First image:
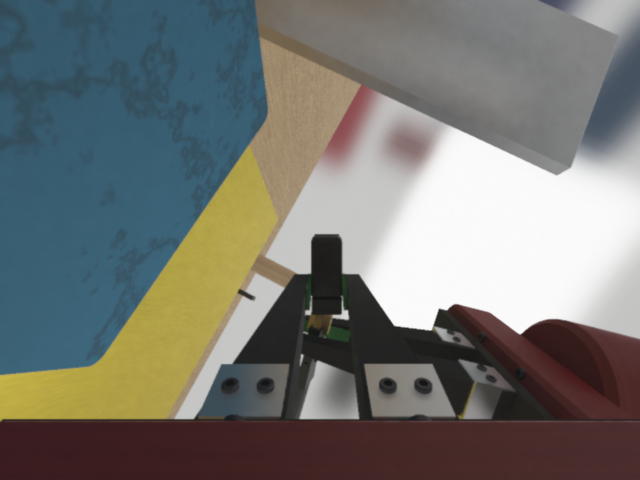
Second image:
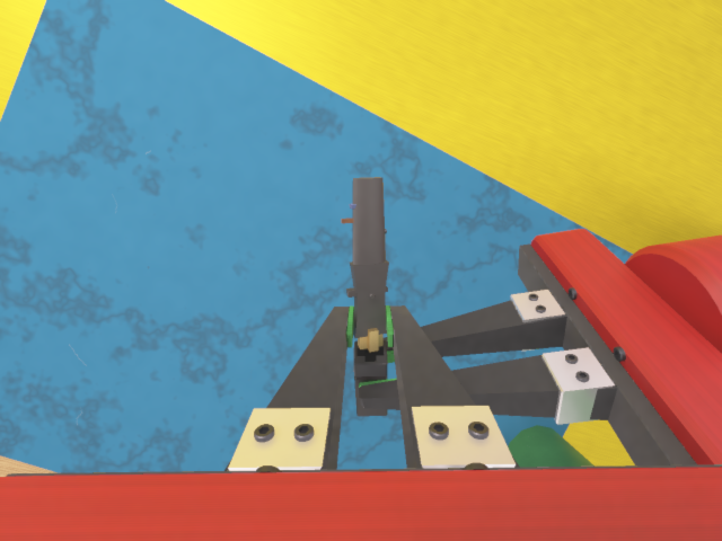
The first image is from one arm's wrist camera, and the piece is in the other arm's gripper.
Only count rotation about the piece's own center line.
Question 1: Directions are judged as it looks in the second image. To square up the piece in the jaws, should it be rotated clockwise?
yes

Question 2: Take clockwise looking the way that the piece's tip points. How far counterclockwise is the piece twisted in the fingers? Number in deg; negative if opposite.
17

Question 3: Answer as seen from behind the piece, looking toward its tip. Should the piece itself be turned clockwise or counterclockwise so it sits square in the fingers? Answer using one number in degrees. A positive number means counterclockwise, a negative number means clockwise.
-17
